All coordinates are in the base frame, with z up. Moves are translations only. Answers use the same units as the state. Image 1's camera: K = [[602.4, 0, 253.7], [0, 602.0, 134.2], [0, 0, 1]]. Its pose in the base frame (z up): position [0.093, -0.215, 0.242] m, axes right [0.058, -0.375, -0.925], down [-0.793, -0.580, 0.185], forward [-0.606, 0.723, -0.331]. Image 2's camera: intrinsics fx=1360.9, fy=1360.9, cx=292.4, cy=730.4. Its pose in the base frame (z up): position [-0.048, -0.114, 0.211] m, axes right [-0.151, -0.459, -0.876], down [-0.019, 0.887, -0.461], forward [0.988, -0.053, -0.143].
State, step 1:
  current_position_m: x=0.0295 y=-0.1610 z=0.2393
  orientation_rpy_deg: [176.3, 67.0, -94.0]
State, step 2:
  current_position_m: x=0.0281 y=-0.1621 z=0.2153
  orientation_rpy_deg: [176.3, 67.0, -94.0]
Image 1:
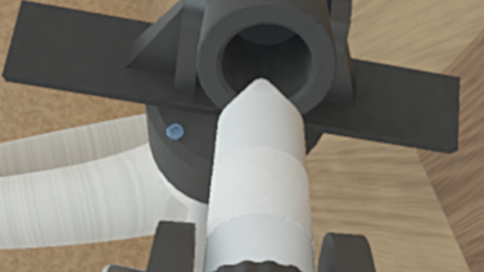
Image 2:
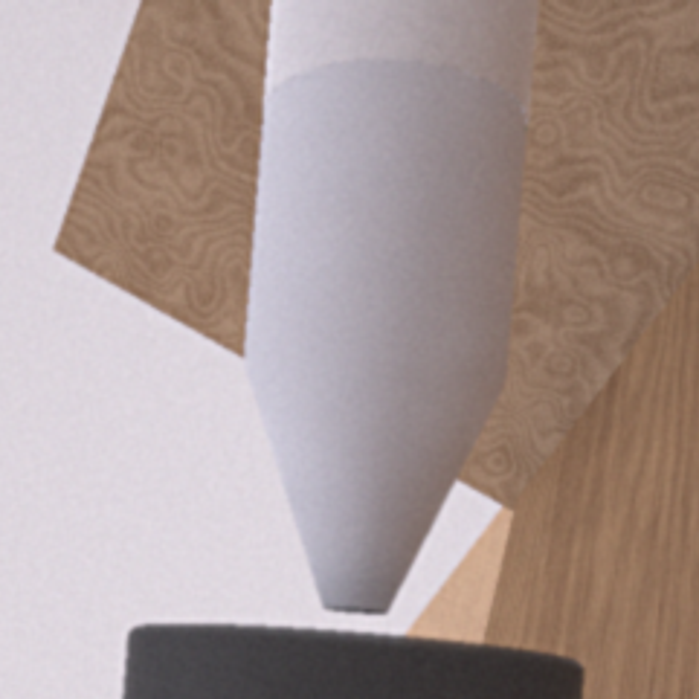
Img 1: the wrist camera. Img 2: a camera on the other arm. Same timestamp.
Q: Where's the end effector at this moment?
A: x=0.0281 y=-0.1621 z=0.2153
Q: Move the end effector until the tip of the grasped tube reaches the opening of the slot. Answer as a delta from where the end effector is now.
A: x=0.0034 y=0.0014 z=-0.0015
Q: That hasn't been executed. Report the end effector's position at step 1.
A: x=0.0295 y=-0.1610 z=0.2393
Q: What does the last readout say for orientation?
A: [176.3, 67.0, -94.0]
